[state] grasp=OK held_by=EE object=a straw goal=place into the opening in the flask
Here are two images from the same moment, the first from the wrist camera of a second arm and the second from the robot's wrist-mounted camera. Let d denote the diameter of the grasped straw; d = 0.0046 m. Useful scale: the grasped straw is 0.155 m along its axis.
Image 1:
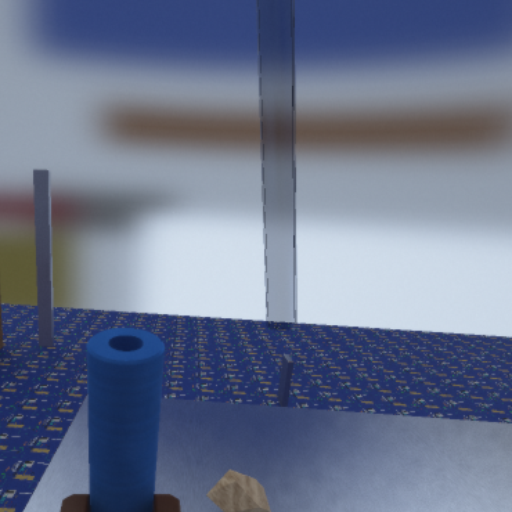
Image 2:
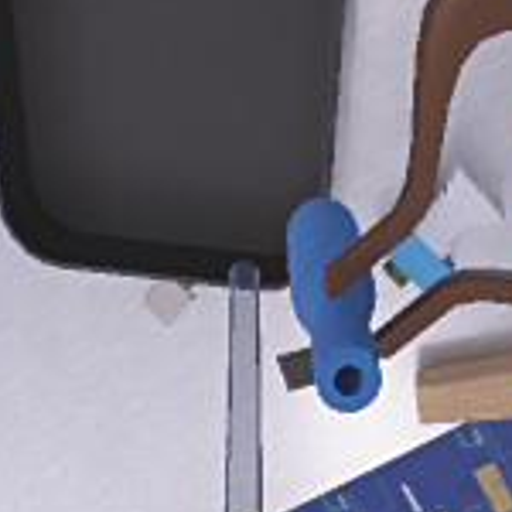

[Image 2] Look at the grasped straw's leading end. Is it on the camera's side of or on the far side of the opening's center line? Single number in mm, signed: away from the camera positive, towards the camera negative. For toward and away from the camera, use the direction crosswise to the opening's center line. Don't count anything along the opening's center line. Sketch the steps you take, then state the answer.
Image 2: tip at [244, 275], opening at [348, 381]
Image 1: tip at [281, 325], opening at [126, 343]
Let g be the gap along the axis, d the offset away from image 2's camera, and s the offset to the right in image 2
s ≈ -15.7 mm
In image 2 it looks -18.3 mm out along the axis: 0.32 g + 0.94 d + 0.13 s = -18.3
In image 1 it looks 3.3 mm out along the axis: 0.89 g + 0.26 d - 0.37 s = 3.3
Solving: g = 2.5 mm, d = -18.1 mm
So: -18.1

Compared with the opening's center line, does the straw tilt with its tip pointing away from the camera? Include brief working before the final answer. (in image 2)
If it were straight, the straw would be seen about 13° from end-on
It's seen about 25° from end-on
Its back end leans 25 - 13 = 12° away from the camera, so its tip points towards the camera
So: no
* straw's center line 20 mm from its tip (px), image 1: [278, 190]
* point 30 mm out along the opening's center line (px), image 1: [131, 115]
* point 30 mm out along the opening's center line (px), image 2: [360, 449]
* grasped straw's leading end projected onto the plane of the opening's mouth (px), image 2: [245, 271]
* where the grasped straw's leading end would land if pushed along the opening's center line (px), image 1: [278, 340]

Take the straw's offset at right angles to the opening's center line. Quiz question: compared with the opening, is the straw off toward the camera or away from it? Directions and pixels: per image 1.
Away from it
